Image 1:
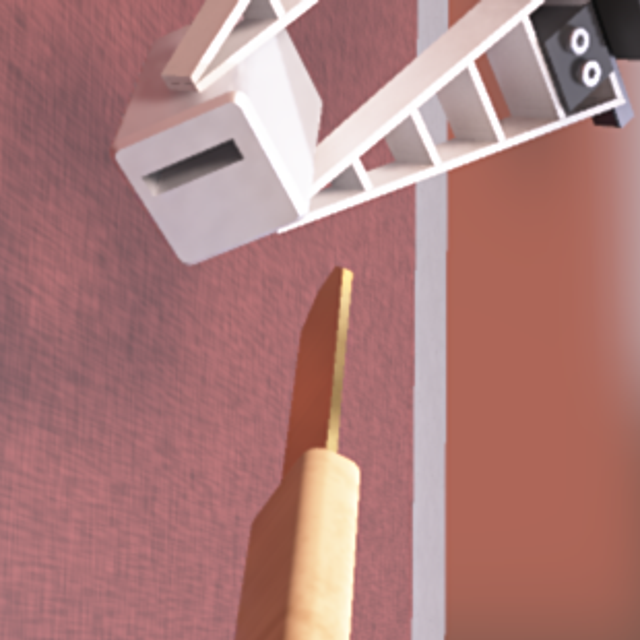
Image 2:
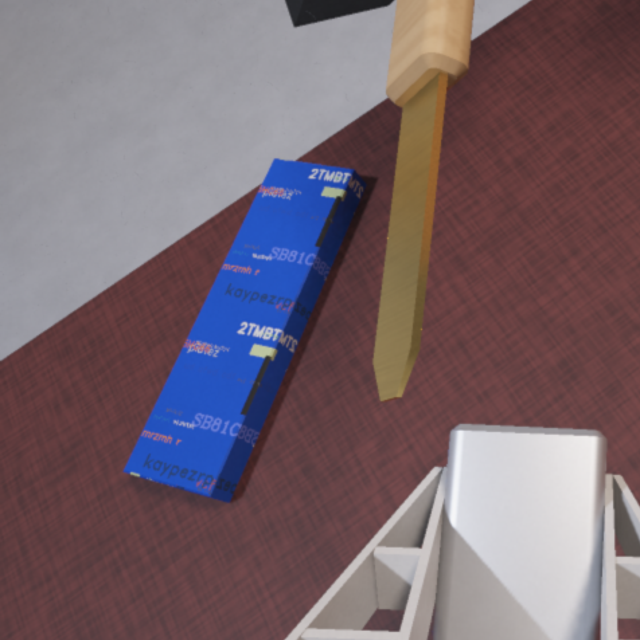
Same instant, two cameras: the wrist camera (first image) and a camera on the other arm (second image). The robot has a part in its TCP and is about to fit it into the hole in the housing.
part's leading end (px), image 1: (328, 280)
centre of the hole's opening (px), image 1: (192, 168)
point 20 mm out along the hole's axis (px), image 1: (177, 222)
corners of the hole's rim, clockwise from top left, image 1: (141, 177), (232, 138), (244, 158), (153, 197)
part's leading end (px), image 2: (390, 399)
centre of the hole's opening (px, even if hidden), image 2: (554, 438)
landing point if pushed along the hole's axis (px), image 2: (388, 420)
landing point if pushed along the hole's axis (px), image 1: (329, 269)
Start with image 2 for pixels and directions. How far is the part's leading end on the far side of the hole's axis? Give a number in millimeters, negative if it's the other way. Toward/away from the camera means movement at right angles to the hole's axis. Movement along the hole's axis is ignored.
-10.4
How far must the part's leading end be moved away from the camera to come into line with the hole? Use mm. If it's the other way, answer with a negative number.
10.4
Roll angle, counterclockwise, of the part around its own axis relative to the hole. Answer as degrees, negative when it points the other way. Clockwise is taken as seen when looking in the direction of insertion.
34
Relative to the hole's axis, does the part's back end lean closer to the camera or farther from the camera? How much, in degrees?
0°
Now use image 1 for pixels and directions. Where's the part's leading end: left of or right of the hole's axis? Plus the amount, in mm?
right, 28.8 mm
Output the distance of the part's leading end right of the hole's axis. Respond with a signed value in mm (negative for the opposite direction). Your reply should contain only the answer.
28.8
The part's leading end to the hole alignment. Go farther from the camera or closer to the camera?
closer
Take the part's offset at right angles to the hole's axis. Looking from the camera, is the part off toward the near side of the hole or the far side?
Far side
